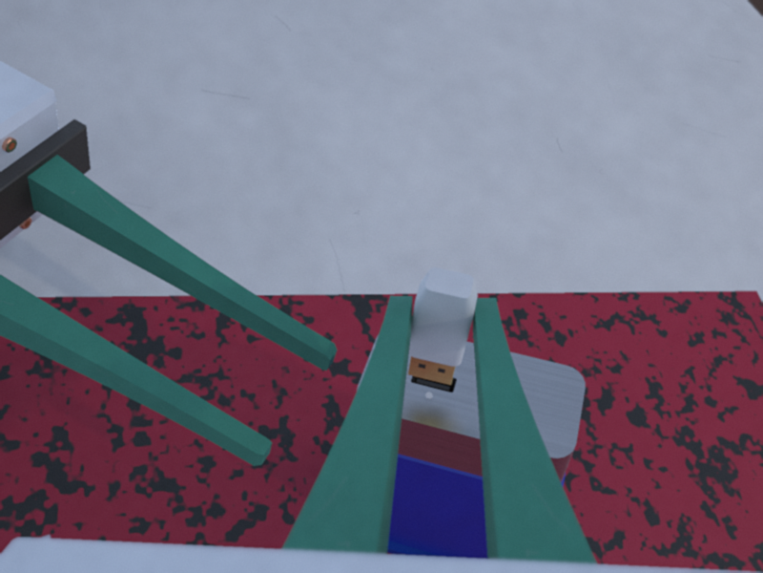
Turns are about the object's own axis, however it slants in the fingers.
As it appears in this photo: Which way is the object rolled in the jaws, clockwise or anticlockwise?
clockwise

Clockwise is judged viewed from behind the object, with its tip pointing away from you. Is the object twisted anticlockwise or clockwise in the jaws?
clockwise
